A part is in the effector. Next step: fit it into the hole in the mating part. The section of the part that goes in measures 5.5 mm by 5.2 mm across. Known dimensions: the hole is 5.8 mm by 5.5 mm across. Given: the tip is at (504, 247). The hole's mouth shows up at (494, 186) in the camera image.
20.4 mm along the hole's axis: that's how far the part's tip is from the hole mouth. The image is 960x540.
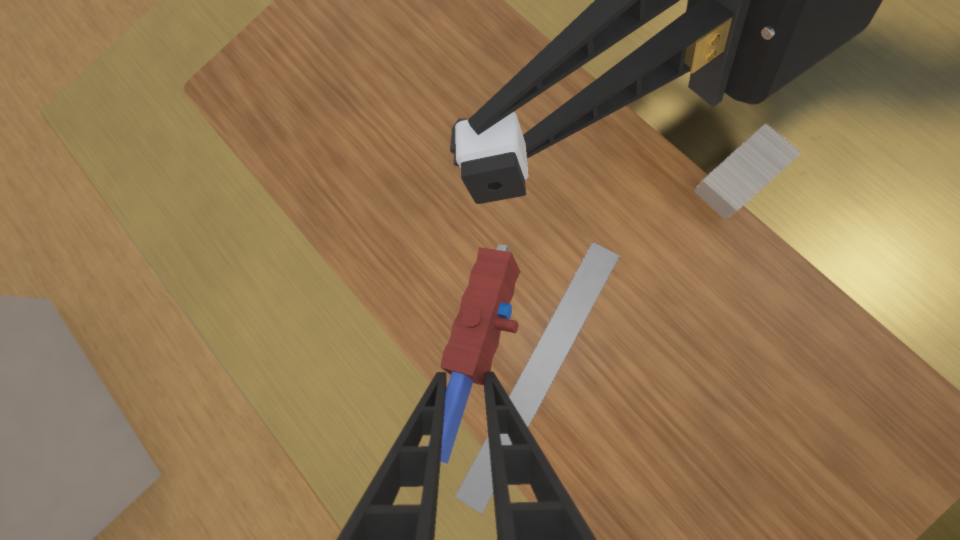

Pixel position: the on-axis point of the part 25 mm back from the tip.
(483, 311)
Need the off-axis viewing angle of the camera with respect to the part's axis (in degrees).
66
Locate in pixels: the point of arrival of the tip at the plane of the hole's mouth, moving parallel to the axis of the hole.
(500, 198)
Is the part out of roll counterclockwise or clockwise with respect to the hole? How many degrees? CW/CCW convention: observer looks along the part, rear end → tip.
Can't tell exactly from this view: probably between 14° clockwise and 15° counterclockwise. I'd look again from closer, or from another side.
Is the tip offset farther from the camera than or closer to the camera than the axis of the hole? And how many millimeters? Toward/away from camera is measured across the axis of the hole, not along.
9 mm farther
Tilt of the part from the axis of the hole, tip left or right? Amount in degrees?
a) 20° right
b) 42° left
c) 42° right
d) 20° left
a
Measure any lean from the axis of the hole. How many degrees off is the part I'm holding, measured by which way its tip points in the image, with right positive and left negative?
20°
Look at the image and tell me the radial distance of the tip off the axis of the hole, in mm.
9
